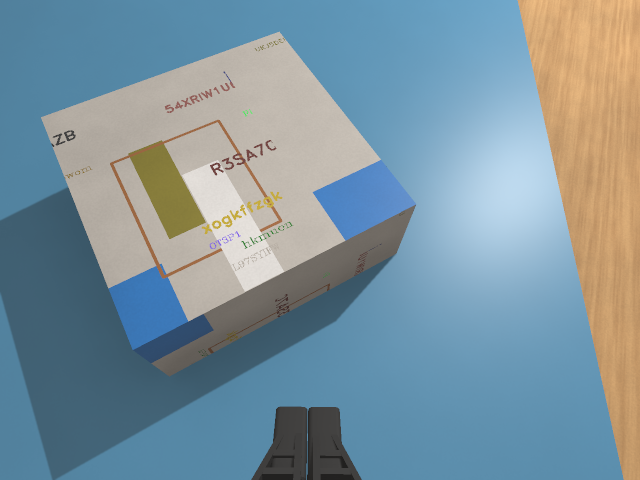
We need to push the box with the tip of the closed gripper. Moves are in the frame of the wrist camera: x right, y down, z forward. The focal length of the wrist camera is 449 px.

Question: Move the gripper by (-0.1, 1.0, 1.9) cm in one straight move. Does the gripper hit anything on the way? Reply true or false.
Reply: false

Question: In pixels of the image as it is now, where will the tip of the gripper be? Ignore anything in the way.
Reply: (307, 426)

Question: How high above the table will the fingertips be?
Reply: 1.5 cm
